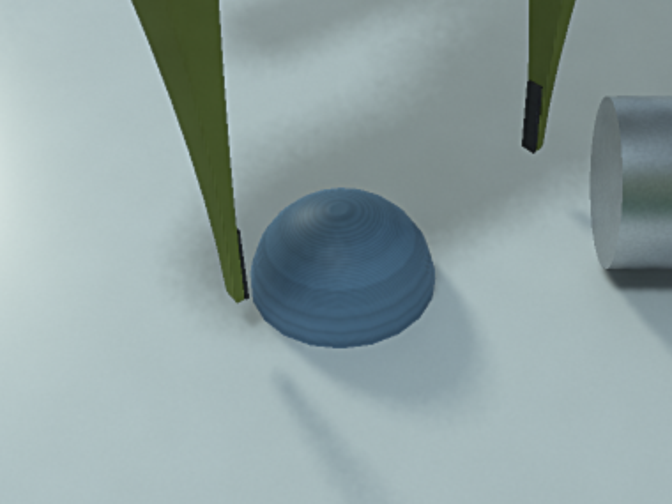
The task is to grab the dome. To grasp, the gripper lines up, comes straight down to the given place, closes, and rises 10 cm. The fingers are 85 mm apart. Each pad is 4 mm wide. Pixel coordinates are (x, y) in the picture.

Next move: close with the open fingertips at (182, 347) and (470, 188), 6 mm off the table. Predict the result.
It's held firmly, and lifts cleanly.
